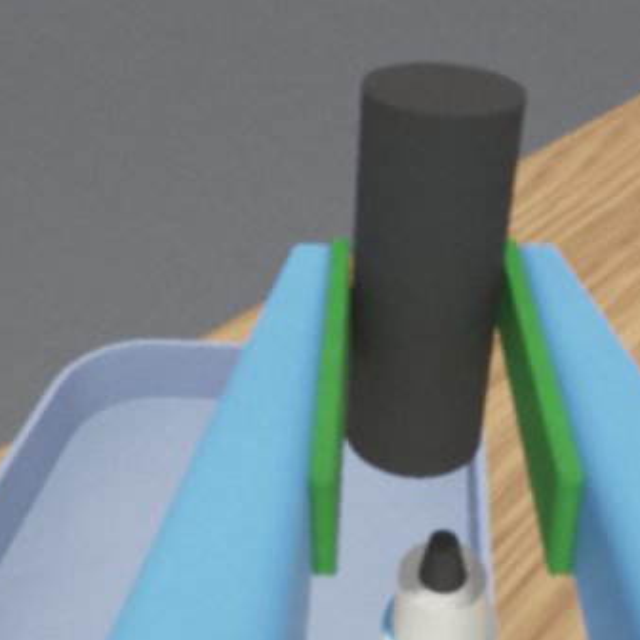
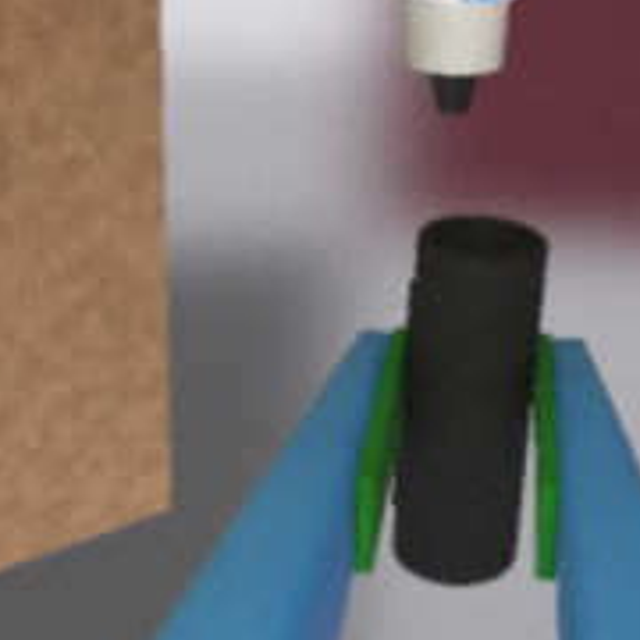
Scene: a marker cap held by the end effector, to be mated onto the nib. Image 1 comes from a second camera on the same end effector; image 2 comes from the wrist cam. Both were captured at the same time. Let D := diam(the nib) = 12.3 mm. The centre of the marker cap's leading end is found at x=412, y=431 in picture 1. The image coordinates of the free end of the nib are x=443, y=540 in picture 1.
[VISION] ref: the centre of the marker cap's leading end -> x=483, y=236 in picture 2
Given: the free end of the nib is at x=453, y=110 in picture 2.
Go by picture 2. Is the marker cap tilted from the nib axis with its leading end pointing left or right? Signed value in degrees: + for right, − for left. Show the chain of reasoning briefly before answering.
Leading end at x=483, y=236
30 mm back along its center line: x=462, y=463
If it were straight, that would be at x=476, y=465
The difference has a component of 13.9 px left
At about 8.0 px/mm, that's 13.9 / 8.0 = 1.7 mm
Its tail end leans asin(1.7 / 30) = 3° that way, so its leading end points right
Answer: 3

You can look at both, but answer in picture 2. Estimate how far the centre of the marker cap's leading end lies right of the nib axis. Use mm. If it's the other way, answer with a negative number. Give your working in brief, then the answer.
Leading end at x=483, y=236, nib at x=453, y=110
Gap along the axis ≈ 15.8 mm
Pushed straight on, it lands at x=487, y=109
Its miss has a component of 34.4 px right
Scale that way ≈ 8.49 px/mm
Offset = 34.4 / 8.49 = 4.1 mm
Answer: 4.1

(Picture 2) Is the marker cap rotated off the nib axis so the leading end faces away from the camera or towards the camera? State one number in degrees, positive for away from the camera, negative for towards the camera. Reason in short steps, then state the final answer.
Leading end at x=483, y=236
30 mm back along its center line: x=462, y=463
If it were straight, that would be at x=476, y=465
The difference has a component of 0.8 px away from the camera
At about 4.23 px/mm, that's 0.8 / 4.23 = 0.2 mm
Its tail end leans asin(0.2 / 30) = 0° that way
Answer: 0

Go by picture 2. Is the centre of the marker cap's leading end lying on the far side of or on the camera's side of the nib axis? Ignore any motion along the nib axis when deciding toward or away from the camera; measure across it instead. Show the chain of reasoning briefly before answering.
Picture 2: leading end at x=483, y=236, nib at x=453, y=110
Picture 1: leading end at x=412, y=431, nib at x=443, y=540
Let g be the gap along the axis, d the offset away from picture 2's camera, and s the offset to the right in picture 2
s ≈ 4.0 mm
In picture 2 it looks 15.1 mm out along the axis: 0.97 g - 0.25 d = 15.1
In picture 1 it looks 11.4 mm out along the axis: 0.69 g + 0.72 d - 0.04 s = 11.4
Solving: g = 15.8 mm, d = 0.9 mm
Answer: far side

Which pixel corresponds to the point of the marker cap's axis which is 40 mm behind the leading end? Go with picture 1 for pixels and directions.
x=442, y=102

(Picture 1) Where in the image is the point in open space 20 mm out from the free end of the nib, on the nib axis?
x=449, y=408

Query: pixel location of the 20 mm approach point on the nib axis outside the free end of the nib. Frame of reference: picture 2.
x=448, y=271

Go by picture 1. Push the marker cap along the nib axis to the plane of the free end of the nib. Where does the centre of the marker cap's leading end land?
x=410, y=534

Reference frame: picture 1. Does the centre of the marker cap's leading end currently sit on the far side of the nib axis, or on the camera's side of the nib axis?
far side

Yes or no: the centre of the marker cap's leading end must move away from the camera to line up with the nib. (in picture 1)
no
